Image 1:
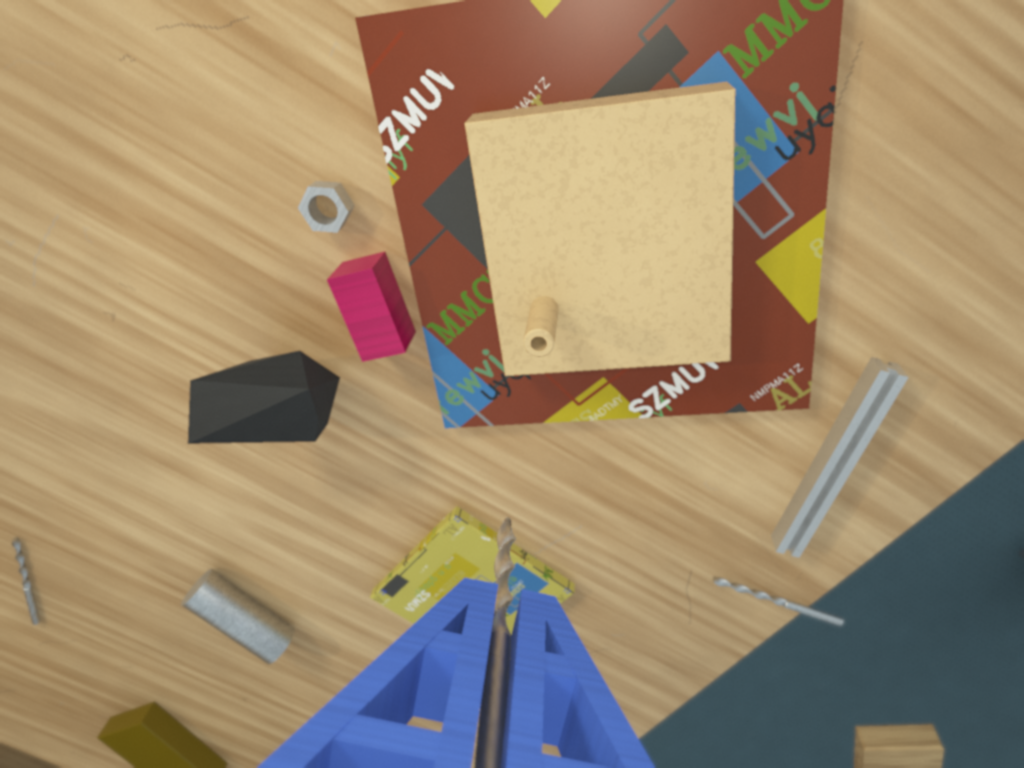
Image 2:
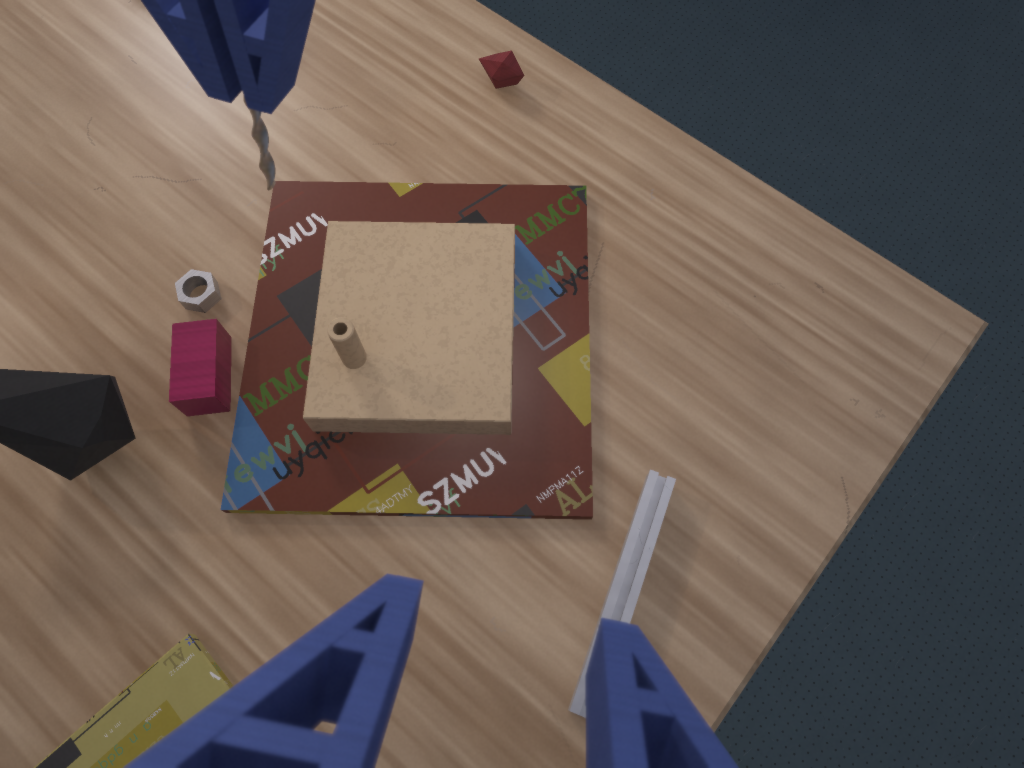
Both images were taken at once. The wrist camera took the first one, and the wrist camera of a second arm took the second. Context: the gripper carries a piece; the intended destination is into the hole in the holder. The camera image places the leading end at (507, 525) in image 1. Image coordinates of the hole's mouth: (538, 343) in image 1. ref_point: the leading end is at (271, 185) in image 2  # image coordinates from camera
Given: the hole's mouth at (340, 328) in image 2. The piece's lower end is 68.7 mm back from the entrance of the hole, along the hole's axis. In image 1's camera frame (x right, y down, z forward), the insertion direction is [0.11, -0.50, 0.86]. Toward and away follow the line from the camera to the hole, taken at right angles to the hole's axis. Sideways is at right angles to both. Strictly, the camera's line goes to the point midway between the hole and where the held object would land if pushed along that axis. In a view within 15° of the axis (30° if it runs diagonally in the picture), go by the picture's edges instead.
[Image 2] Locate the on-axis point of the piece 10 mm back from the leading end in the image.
(262, 147)

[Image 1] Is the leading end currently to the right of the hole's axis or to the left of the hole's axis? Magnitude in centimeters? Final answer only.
0.01 cm left

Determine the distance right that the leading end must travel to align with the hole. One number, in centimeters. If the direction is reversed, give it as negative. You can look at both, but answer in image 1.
0.01

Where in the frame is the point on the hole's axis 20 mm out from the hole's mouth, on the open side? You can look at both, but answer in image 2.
(324, 296)

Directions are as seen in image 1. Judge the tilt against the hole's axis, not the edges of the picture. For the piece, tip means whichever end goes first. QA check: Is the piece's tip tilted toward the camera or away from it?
The tip is tilted 11.7° away from the camera.

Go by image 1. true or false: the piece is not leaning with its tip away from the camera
false

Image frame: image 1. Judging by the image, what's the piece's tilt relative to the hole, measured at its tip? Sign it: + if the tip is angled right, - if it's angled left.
-2.8°

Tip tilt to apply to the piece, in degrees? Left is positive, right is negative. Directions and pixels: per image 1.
-2.8°

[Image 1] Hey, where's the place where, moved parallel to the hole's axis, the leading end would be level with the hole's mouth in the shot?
(538, 342)

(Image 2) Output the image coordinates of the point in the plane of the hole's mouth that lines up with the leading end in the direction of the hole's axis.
(340, 327)

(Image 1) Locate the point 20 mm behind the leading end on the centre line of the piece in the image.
(502, 597)

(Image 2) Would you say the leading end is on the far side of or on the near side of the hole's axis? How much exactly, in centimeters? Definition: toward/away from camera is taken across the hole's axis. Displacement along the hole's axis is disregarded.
0.03 cm to the far side

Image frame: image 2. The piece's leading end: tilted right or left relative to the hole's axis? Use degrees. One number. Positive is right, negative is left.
-10.1

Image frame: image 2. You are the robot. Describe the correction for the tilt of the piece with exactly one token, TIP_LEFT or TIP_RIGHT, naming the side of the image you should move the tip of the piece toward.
TIP_RIGHT
